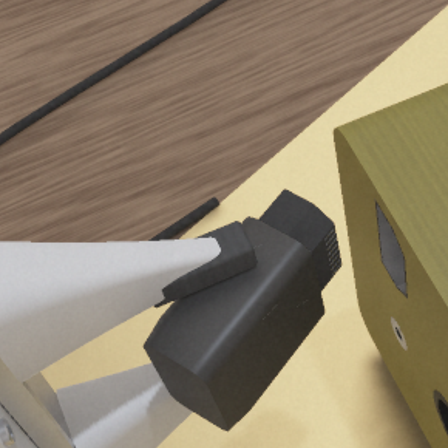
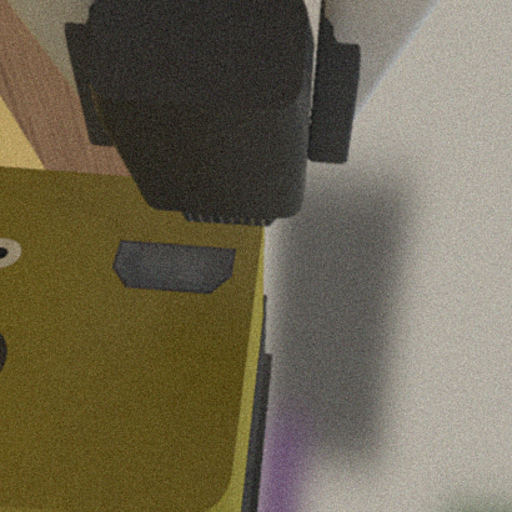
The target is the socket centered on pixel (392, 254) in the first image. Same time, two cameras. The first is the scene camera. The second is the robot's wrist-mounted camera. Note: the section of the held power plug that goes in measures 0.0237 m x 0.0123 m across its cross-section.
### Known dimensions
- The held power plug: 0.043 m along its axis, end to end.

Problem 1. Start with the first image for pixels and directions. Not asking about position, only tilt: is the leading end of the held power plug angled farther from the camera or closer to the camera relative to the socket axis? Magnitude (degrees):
Farther, 16°
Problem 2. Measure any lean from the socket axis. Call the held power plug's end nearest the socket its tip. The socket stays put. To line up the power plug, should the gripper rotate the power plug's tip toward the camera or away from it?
Rotate the tip 16° toward the camera.
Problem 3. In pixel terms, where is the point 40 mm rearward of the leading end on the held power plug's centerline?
(198, 376)
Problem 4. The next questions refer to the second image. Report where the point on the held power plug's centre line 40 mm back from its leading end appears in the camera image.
(201, 61)
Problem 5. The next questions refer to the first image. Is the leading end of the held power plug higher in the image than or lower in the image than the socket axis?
Higher
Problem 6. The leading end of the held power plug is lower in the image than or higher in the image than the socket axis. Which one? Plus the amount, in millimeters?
Higher, 11 mm
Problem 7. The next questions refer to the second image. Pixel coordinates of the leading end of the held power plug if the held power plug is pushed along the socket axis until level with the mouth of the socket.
(232, 253)
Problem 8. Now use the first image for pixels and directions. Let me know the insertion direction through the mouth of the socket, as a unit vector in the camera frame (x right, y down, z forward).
[0.88, -0.39, 0.27]
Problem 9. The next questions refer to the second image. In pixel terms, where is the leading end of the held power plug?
(230, 194)
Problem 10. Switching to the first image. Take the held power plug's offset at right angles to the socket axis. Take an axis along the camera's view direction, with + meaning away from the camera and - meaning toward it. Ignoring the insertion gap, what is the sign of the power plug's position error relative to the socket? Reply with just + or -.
-
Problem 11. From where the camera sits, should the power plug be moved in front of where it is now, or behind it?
behind
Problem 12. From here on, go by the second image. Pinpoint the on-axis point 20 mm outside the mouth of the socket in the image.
(161, 184)
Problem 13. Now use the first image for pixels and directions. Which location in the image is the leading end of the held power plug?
(315, 231)
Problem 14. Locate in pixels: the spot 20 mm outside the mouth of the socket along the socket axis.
(310, 290)
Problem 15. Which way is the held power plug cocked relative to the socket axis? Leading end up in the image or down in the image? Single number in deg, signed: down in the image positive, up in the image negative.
-26
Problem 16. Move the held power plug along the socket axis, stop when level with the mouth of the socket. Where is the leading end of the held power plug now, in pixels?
(378, 205)
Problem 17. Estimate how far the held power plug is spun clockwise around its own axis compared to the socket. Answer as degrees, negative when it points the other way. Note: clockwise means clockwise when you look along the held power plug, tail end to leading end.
0
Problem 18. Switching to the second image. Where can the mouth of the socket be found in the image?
(173, 267)
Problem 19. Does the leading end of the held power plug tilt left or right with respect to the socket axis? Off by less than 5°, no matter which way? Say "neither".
Right
